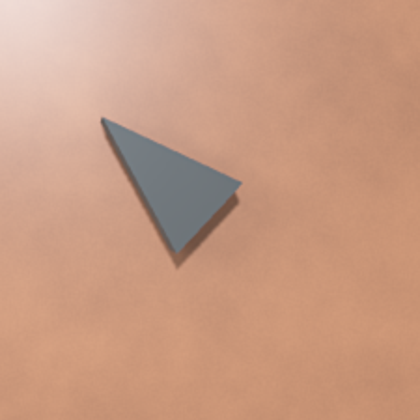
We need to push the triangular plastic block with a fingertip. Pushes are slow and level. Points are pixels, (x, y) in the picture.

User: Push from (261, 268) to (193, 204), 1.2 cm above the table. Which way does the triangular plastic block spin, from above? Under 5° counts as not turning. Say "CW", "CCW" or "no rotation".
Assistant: no rotation
